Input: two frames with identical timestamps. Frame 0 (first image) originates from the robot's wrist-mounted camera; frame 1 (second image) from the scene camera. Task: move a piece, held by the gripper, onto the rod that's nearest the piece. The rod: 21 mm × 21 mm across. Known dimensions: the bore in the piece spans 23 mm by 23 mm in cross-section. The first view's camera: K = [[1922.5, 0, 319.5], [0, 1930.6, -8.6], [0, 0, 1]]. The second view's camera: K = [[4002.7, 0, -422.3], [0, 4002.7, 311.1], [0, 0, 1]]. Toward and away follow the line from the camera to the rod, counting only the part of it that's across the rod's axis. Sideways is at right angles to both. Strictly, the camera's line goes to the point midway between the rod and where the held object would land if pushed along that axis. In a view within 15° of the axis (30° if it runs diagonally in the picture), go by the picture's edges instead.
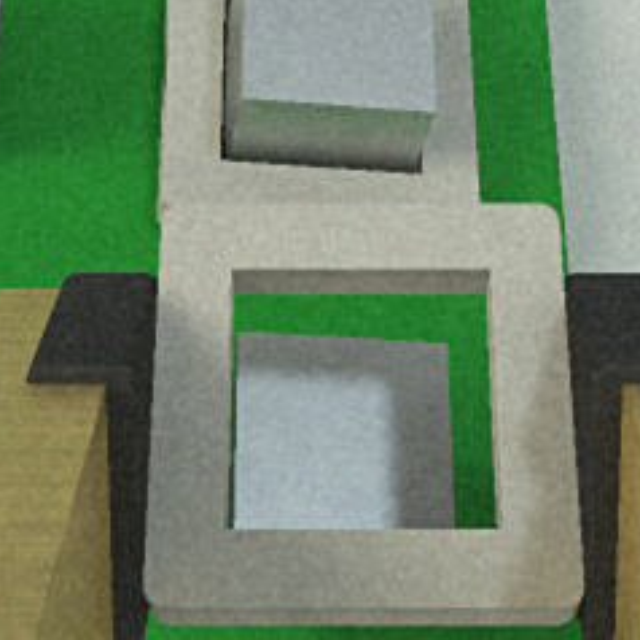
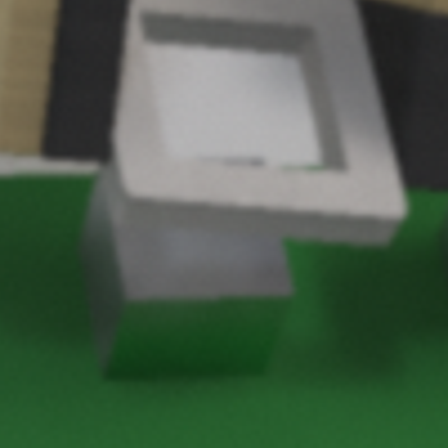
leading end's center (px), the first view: x=361, y=417
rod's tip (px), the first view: x=344, y=439
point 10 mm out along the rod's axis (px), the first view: x=362, y=400
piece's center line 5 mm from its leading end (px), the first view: x=361, y=397
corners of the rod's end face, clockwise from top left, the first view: x=238, y=331, x=446, y=343, x=456, y=553, x=234, y=543
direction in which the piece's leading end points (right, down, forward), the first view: [0.01, 0.53, 0.85]
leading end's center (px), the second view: x=226, y=120
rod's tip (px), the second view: x=196, y=227
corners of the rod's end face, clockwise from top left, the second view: x=100, y=162, x=264, y=158, x=293, y=294, x=126, y=299
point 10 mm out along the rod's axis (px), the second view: x=211, y=180
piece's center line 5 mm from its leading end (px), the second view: x=240, y=94
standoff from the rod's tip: 16.5 mm
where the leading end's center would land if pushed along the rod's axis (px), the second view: x=201, y=201
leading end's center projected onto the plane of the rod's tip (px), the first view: x=331, y=480

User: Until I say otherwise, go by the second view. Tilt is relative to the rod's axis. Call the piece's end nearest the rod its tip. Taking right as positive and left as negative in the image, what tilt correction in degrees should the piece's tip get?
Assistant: 8°

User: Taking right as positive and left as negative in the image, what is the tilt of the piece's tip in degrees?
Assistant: -8°

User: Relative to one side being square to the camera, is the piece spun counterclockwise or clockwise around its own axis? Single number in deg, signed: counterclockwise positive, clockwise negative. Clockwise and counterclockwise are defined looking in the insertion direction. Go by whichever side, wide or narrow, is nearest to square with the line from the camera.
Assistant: 31

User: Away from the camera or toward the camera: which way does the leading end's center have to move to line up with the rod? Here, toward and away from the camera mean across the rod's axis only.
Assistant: toward

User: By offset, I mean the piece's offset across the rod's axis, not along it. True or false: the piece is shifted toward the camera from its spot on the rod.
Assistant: False

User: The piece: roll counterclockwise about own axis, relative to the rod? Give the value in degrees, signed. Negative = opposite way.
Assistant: 0

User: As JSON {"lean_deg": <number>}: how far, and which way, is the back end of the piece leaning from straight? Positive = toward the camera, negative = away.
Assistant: {"lean_deg": -5}

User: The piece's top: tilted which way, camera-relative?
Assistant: Away from the camera.
